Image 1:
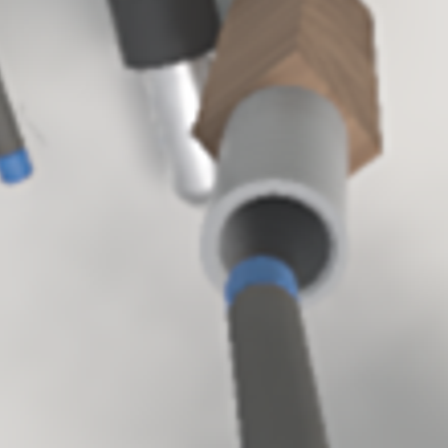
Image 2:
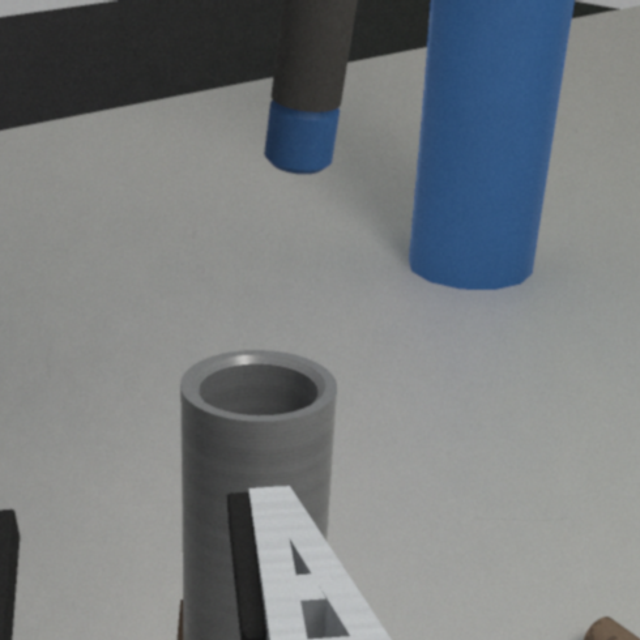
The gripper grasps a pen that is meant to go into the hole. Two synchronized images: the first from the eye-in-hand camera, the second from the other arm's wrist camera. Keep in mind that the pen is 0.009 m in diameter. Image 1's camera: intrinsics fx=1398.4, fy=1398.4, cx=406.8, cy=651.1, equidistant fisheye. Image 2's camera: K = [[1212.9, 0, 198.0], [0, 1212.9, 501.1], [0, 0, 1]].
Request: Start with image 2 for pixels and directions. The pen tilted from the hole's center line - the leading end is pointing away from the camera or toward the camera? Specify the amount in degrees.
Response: away, 4°

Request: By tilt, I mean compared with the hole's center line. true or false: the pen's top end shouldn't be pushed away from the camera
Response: false

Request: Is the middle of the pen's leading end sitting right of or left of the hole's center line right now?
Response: right

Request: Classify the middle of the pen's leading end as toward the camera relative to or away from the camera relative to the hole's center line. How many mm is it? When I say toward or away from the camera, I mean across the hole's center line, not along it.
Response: away, 6 mm

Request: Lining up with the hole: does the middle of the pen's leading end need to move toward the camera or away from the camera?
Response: toward
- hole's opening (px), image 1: (273, 249)
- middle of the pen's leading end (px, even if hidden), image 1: (259, 286)
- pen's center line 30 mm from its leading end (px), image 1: (277, 403)
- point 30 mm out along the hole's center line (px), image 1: (263, 342)
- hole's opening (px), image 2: (258, 383)
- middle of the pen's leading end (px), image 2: (297, 164)
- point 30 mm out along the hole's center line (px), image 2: (264, 173)
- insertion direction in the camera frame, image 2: [0.00, 0.84, 0.54]
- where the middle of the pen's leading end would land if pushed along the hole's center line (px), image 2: (289, 364)
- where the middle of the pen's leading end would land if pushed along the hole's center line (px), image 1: (270, 201)
